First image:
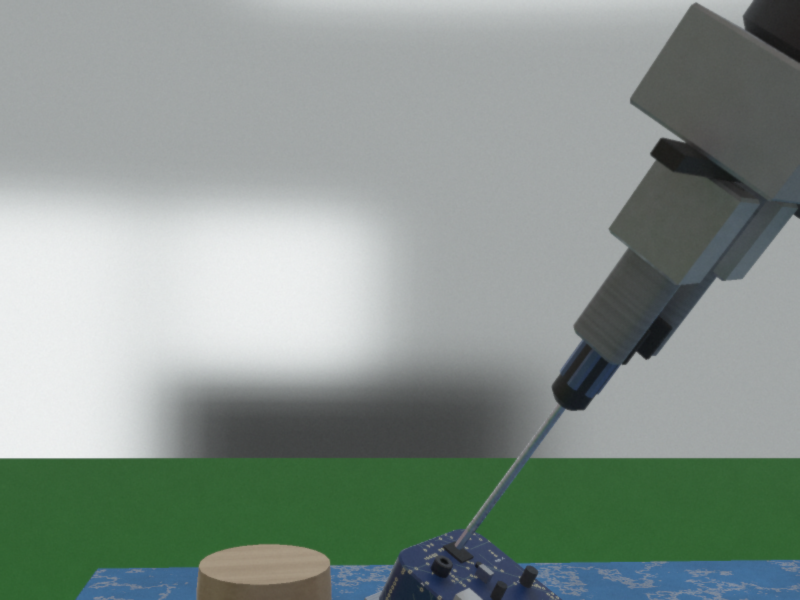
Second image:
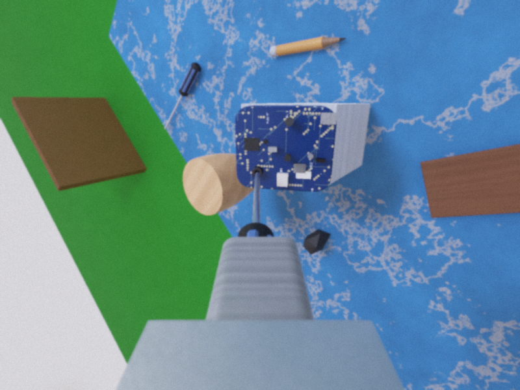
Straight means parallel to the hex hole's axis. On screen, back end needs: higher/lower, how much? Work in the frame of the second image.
Higher, 3°
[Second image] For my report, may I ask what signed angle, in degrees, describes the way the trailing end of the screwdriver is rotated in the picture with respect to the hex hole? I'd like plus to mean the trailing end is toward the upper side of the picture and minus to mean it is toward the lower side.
-3°
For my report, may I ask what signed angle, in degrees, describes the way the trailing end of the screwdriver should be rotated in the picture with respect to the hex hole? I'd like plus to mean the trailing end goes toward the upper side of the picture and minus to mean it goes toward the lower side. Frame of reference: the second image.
+3°
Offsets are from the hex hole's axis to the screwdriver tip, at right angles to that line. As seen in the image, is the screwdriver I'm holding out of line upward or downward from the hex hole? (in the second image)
upward
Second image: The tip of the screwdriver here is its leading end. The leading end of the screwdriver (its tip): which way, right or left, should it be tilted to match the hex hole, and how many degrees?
Right, 10°
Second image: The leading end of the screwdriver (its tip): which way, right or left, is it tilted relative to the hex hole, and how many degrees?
Left, 10°
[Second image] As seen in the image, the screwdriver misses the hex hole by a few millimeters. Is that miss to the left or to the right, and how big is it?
To the right, 2 mm
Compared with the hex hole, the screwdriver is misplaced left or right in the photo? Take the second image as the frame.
Right
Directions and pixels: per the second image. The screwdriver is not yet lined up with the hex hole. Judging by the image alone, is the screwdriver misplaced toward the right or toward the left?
Toward the right
